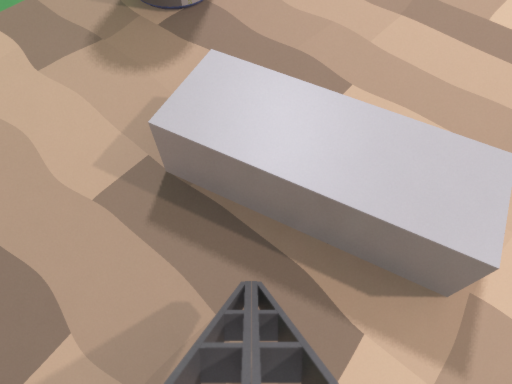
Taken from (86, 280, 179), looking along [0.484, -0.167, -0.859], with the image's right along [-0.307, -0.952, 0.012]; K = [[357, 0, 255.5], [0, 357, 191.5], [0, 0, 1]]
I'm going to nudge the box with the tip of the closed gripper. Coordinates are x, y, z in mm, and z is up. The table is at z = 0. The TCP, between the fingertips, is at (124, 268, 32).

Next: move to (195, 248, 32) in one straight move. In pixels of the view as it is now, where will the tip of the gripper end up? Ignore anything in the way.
(247, 147)

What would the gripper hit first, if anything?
The box

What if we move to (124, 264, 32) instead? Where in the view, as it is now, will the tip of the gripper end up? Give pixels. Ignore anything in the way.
(260, 288)
